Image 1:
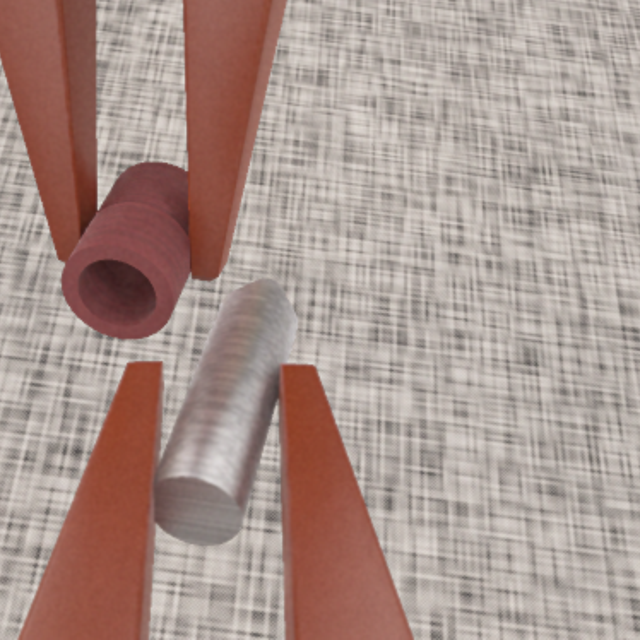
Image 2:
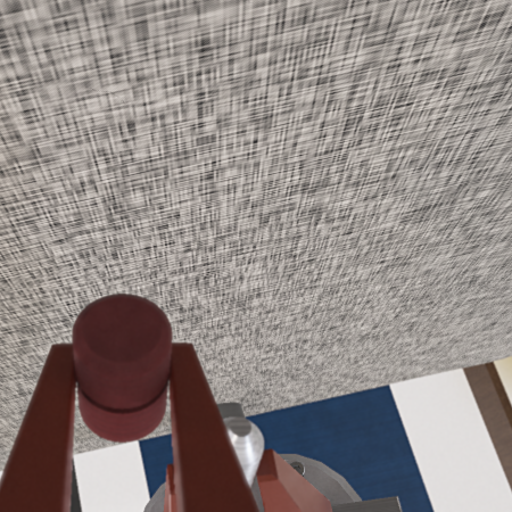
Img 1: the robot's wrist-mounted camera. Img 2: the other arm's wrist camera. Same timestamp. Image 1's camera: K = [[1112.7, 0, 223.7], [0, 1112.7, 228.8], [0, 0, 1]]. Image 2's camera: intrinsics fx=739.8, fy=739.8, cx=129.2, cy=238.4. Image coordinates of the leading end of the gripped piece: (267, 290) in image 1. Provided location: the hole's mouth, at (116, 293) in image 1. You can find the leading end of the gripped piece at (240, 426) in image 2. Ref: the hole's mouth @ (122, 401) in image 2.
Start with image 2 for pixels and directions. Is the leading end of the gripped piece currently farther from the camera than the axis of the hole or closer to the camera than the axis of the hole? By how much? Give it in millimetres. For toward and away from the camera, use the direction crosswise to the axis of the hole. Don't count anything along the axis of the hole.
closer, 1.0 mm
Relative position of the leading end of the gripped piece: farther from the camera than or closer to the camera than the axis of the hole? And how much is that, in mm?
closer, 1.0 mm
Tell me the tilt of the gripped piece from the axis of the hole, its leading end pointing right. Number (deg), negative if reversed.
-0.1
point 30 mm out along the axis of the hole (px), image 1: (35, 448)
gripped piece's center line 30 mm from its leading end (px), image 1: (212, 456)
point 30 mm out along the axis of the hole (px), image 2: (123, 469)
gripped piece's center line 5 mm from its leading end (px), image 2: (237, 439)
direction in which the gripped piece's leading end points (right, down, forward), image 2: [0.00, -0.65, -0.76]
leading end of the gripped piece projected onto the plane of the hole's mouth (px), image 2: (241, 423)
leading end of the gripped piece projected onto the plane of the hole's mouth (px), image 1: (269, 284)
